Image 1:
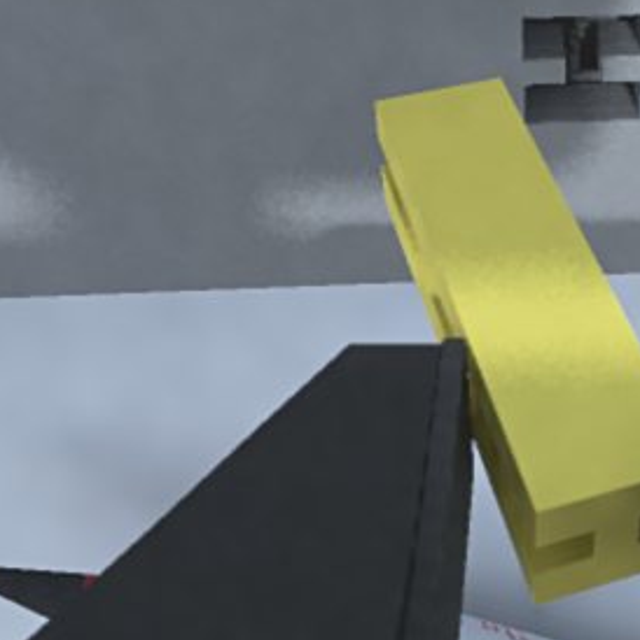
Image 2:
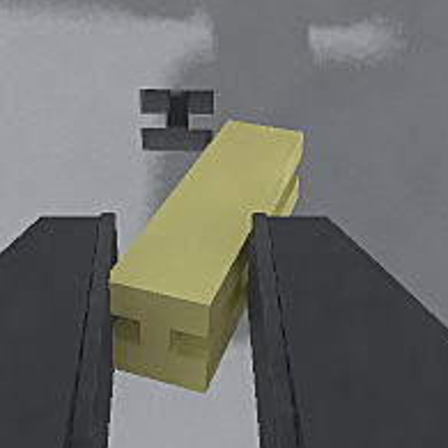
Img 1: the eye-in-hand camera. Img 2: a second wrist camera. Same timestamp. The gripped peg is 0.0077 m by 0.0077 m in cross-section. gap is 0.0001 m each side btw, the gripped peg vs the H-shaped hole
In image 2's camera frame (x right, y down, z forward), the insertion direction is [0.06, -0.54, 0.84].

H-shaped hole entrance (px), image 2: (177, 121)
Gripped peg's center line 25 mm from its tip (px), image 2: (179, 297)
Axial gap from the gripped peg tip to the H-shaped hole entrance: 0.0076 m
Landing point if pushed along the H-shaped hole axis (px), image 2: (261, 121)
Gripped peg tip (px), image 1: (441, 139)
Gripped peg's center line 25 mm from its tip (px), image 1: (579, 452)
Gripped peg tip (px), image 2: (262, 160)
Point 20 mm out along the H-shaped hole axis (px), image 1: (608, 250)
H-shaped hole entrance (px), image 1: (583, 71)
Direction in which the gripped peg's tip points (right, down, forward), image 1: [-0.34, -0.65, 0.68]
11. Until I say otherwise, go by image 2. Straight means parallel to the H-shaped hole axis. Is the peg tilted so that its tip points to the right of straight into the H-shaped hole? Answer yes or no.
yes
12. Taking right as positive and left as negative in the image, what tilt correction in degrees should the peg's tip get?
-16°
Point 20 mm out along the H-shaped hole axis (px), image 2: (161, 236)
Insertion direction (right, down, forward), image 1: [-0.06, -0.59, 0.81]
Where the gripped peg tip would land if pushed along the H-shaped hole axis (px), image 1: (444, 79)
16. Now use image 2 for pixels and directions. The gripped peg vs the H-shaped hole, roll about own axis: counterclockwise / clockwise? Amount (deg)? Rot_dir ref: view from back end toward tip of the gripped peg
0 degrees
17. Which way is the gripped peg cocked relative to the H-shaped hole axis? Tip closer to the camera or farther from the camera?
Farther
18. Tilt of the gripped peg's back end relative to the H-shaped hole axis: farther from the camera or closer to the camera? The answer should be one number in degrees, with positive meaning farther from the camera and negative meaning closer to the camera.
-7
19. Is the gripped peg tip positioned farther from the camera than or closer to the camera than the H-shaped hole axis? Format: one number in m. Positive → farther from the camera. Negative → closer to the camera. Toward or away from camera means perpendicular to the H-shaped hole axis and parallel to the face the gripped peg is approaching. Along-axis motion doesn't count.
-0.0005
